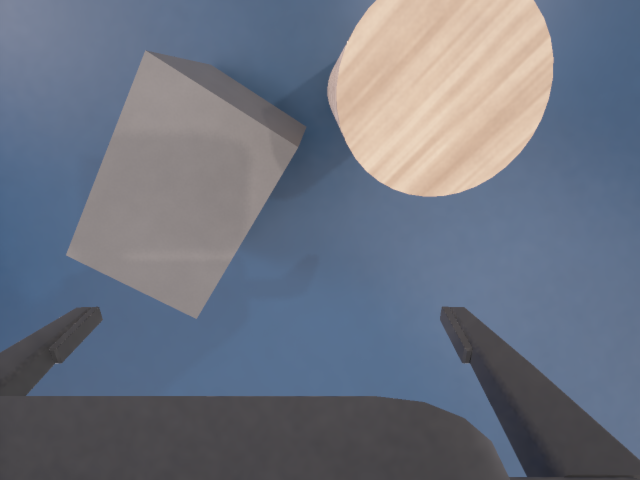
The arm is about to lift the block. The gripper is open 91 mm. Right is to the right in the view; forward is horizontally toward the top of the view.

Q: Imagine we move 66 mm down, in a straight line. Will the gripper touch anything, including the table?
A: Yes.

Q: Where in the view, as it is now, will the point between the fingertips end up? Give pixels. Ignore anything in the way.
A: (290, 226)

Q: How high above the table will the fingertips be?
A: 43 mm

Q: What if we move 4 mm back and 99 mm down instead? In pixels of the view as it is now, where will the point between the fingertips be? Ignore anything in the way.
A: (295, 211)

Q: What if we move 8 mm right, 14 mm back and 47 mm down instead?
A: (308, 276)

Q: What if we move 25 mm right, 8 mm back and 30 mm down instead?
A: (352, 283)

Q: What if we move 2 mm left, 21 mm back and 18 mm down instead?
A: (275, 335)

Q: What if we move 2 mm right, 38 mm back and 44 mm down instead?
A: (292, 328)

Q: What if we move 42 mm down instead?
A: (285, 248)

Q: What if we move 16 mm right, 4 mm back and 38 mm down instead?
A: (328, 263)
